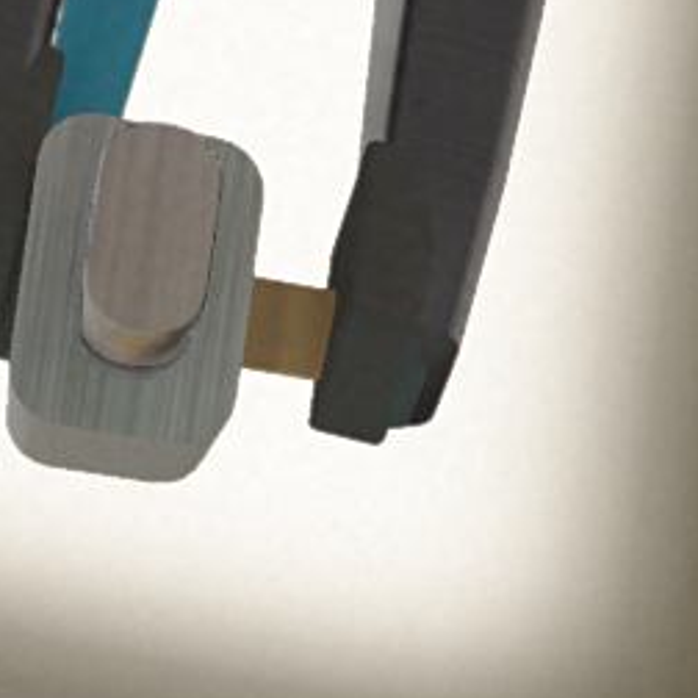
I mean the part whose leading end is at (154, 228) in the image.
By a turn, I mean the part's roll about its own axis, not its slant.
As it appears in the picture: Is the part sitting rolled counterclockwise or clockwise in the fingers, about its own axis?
counterclockwise
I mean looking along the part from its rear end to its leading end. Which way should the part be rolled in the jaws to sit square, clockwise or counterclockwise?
counterclockwise
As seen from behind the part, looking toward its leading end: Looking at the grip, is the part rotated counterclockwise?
no
